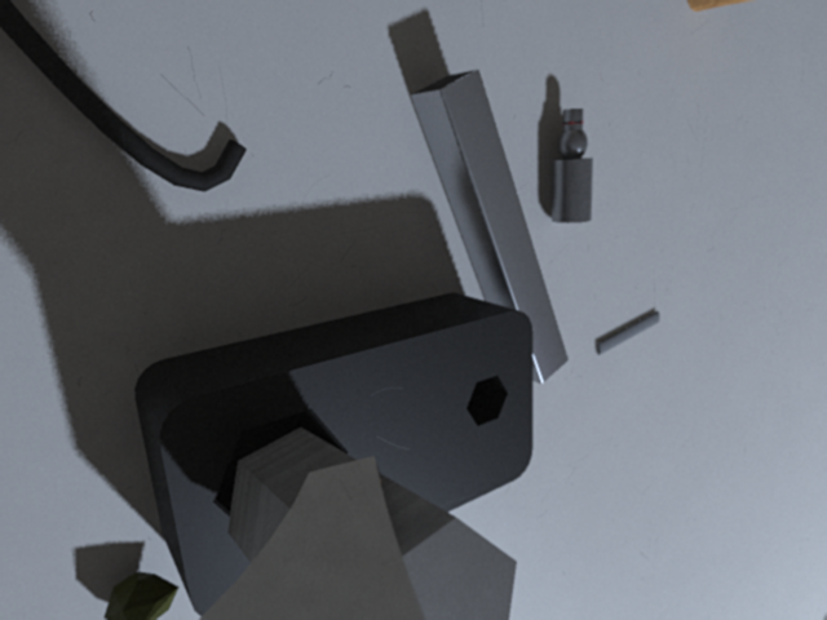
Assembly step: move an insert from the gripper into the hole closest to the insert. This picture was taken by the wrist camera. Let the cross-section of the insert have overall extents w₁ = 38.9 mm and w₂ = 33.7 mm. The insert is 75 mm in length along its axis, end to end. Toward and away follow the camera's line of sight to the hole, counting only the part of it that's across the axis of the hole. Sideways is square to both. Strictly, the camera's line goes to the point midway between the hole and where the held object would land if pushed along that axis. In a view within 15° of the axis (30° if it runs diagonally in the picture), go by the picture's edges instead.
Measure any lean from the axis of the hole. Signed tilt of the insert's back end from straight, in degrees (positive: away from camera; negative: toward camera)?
-8°
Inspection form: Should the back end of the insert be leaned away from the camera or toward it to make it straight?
The back end should be leaned 8° away from the camera.
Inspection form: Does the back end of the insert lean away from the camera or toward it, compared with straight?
The back end leans 8° toward the camera.
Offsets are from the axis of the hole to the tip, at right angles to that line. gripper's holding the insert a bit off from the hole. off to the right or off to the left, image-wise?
to the left
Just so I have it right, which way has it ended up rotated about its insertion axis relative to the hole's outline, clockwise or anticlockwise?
Anticlockwise
